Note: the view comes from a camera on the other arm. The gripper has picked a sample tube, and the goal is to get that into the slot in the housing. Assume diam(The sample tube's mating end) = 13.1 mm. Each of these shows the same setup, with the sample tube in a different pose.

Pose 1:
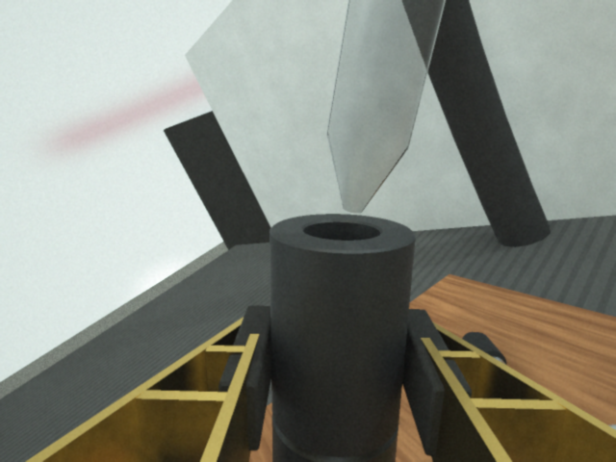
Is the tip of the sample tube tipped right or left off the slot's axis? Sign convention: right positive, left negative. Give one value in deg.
-9
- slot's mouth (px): (341, 228)
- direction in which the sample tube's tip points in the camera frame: [-0.15, 0.91, 0.39]

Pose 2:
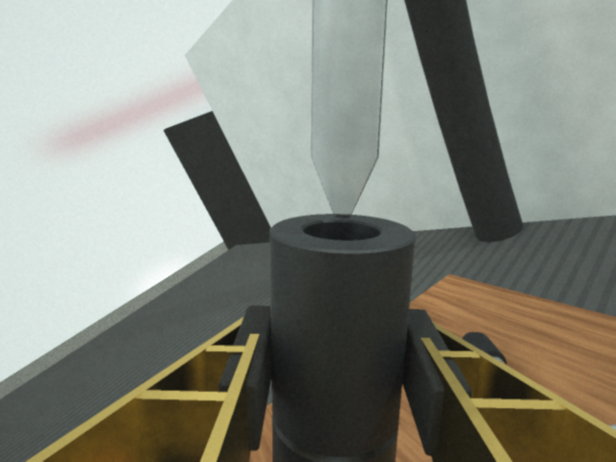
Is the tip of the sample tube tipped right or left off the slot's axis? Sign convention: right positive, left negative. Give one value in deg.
0
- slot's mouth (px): (341, 228)
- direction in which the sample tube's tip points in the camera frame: [-0.01, 0.97, 0.26]

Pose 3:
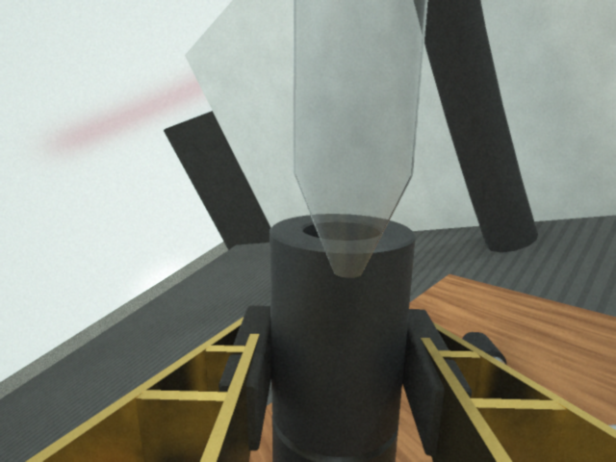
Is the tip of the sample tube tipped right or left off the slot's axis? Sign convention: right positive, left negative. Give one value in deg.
0
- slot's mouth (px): (341, 228)
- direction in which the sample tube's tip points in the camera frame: [-0.01, 0.97, 0.26]

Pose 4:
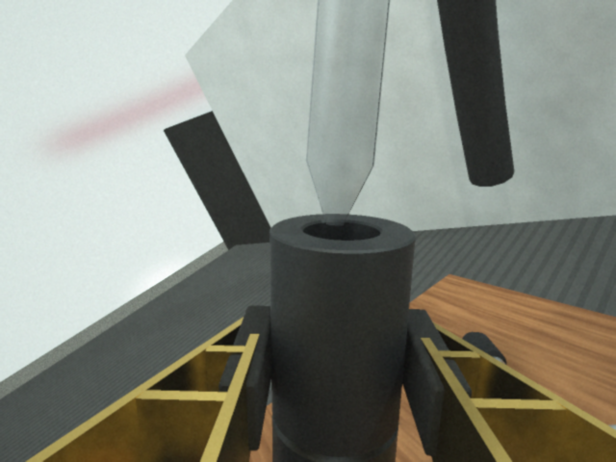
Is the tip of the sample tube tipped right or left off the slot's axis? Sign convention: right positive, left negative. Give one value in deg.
-3
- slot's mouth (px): (341, 228)
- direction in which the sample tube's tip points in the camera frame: [-0.07, 0.99, 0.14]

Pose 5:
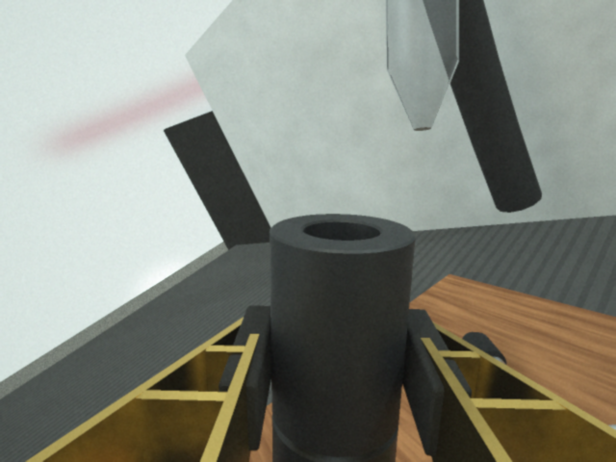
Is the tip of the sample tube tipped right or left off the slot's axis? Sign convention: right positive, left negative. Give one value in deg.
4
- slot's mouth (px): (341, 228)
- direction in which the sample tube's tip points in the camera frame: [0.03, 1.00, 0.06]

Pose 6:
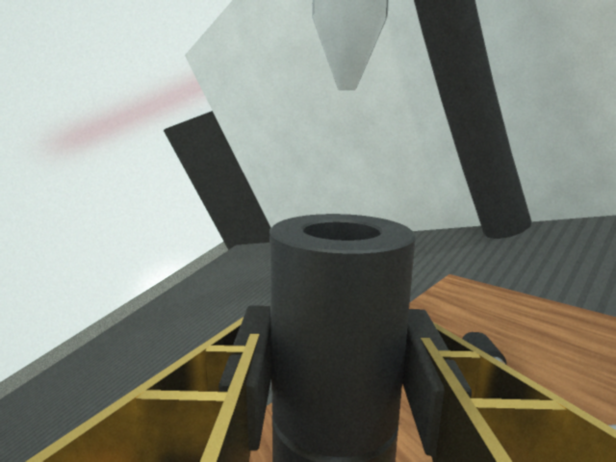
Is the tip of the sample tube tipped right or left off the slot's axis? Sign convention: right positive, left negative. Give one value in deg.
0
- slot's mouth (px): (341, 228)
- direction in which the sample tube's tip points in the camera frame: [-0.01, 0.97, 0.26]

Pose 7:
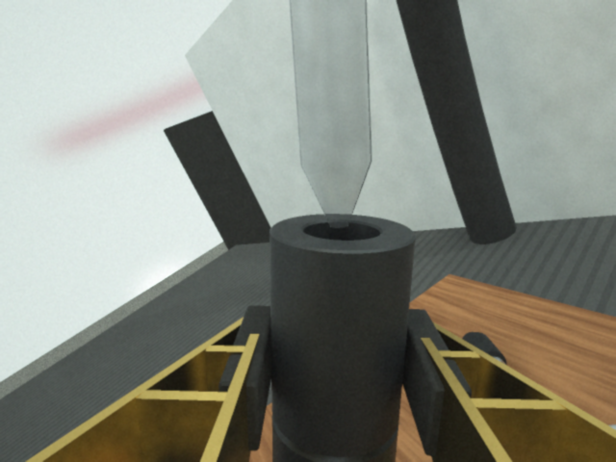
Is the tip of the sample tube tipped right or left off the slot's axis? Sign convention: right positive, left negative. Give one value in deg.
5
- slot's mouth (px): (341, 228)
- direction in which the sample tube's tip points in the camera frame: [0.07, 0.98, 0.20]

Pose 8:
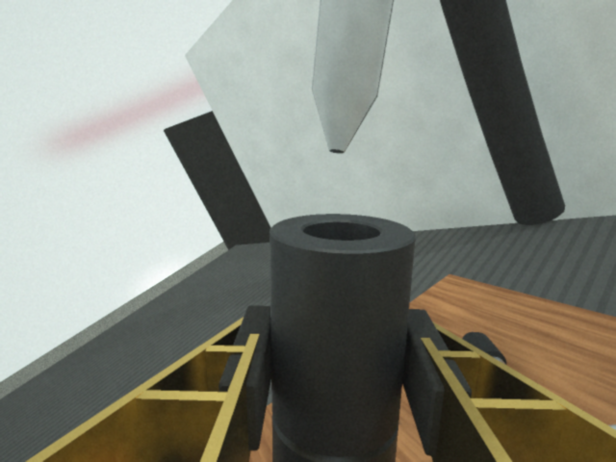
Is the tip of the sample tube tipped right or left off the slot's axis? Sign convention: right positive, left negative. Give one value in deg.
-6
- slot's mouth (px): (341, 228)
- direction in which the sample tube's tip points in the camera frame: [-0.10, 0.89, 0.44]
